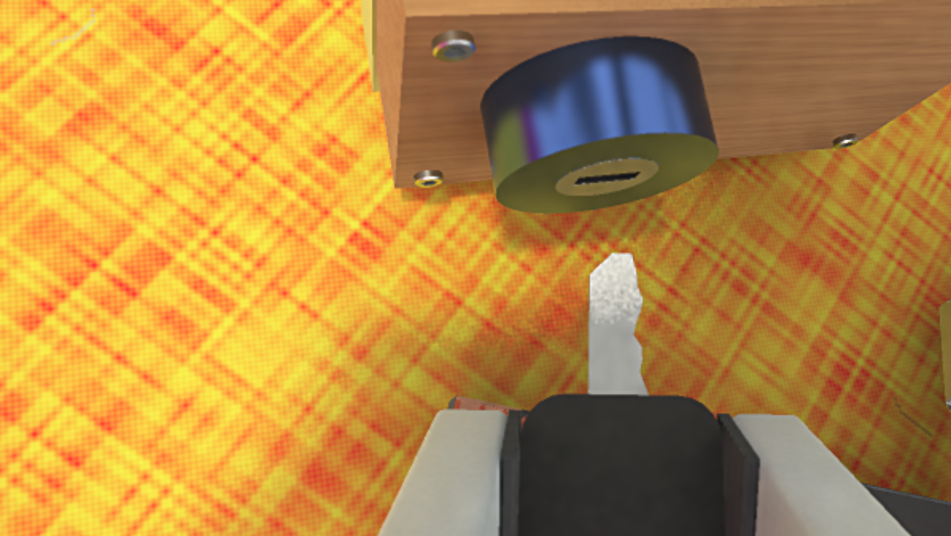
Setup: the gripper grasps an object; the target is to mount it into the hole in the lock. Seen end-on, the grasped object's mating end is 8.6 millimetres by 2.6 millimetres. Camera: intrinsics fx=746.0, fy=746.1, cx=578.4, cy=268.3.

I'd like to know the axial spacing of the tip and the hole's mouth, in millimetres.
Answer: 11

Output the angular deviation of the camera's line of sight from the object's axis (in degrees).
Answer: 77

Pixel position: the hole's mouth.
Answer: (607, 178)

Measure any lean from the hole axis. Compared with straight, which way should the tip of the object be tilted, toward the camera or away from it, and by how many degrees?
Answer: Toward the camera, 2°

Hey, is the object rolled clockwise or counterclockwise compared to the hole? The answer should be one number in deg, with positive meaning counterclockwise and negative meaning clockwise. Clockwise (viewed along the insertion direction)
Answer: 13

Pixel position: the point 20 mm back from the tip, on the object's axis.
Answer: (620, 402)

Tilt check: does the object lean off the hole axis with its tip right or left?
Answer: Right

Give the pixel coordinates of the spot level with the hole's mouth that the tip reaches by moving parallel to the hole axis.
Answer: (606, 180)

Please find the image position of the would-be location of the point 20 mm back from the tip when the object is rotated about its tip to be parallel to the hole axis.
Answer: (650, 400)

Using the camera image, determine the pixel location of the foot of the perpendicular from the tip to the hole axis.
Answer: (622, 253)

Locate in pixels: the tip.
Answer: (621, 255)

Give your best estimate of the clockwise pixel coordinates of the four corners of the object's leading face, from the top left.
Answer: (612, 253), (631, 253), (629, 258), (611, 257)

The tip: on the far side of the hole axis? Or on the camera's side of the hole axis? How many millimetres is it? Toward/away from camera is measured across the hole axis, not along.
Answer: 1 mm to the far side

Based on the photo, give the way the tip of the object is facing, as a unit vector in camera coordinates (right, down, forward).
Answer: [0.01, -0.98, 0.21]
